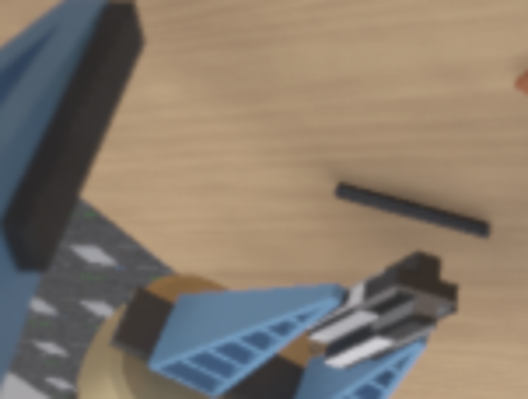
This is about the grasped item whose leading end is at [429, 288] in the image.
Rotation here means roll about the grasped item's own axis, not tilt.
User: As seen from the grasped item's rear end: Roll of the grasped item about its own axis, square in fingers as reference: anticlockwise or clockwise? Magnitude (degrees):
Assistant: 12 degrees clockwise
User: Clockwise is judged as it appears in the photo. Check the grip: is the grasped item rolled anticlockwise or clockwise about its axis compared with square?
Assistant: Anticlockwise
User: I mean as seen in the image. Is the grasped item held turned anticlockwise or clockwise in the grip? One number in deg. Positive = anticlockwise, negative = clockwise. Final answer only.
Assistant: +12
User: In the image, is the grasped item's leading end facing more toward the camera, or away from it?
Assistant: Toward
